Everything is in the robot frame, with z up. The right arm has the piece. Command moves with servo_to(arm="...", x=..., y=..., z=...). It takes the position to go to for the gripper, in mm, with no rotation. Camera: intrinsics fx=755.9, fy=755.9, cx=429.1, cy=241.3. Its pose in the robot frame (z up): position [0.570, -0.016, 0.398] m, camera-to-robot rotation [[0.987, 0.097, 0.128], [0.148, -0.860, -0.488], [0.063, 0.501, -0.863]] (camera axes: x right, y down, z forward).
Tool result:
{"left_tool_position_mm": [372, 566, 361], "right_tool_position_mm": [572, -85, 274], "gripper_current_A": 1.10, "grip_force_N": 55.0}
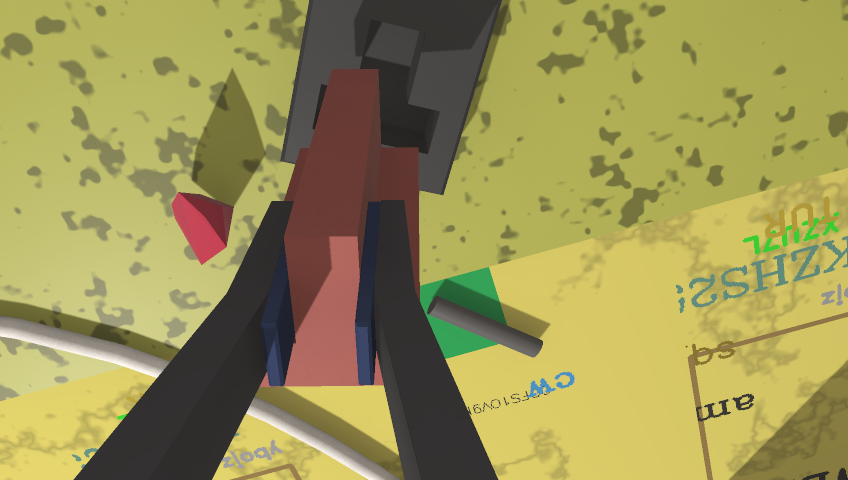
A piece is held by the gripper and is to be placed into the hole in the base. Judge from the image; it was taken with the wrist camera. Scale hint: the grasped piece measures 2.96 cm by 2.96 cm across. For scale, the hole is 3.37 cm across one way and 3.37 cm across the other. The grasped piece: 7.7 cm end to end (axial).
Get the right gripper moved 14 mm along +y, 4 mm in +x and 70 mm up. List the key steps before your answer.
Now at [572, -85, 274]
Move by [4, 14, 70]
x: 572 + 4 = 576
y: -85 + 14 = -71
z: 274 + 70 = 344
=> servo_to(arm="right", x=576, y=-71, z=344)

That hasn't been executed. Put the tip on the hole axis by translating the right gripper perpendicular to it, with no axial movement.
servo_to(arm="right", x=578, y=-82, z=274)
